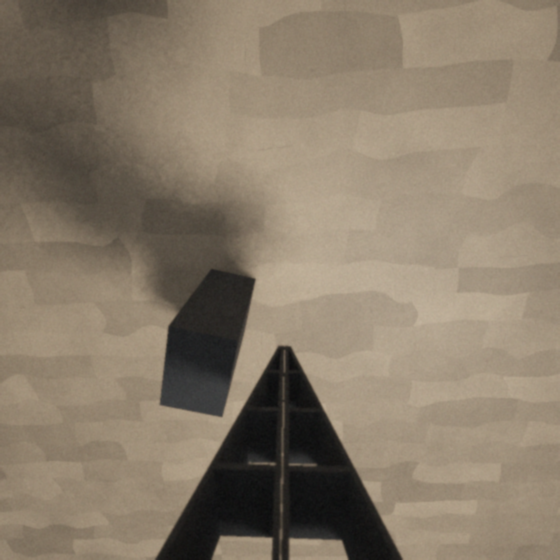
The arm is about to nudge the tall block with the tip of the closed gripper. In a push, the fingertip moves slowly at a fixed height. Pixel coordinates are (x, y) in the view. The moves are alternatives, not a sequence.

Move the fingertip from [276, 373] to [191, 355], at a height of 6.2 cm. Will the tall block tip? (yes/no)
yes

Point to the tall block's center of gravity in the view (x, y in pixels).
[215, 331]

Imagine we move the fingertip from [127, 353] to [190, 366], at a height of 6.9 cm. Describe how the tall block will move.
It starts to tip over.
